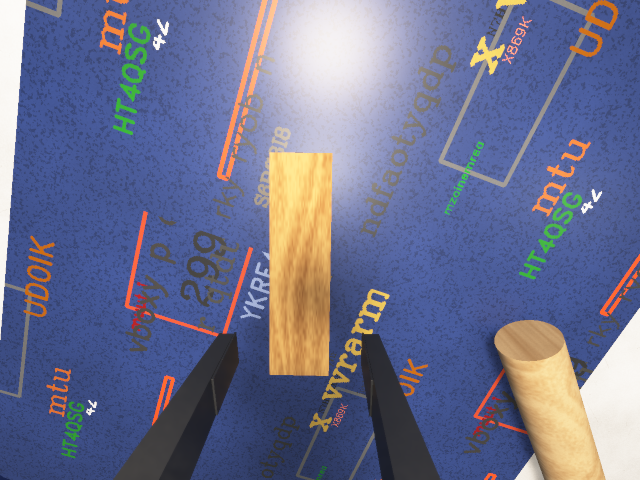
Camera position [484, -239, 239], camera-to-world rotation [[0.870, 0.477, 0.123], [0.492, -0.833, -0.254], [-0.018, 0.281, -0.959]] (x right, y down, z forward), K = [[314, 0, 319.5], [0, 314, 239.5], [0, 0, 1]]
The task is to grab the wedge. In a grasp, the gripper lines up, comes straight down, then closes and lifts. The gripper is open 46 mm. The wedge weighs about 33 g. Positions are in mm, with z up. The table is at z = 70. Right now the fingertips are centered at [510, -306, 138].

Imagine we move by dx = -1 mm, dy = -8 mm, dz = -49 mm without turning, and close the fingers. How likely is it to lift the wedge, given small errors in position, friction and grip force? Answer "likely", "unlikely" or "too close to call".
too close to call

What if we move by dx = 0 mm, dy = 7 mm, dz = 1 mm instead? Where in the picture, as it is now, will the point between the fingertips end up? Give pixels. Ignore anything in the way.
[307, 335]

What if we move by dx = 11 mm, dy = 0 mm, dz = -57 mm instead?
[325, 293]

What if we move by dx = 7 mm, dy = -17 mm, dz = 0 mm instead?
[293, 387]

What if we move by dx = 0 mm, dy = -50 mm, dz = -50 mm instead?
[264, 359]
